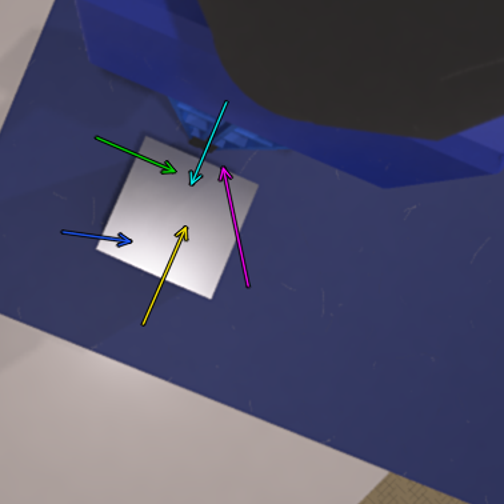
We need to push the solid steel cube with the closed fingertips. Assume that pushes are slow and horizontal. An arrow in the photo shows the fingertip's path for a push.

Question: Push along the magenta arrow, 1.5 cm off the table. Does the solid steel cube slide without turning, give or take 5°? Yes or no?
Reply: No
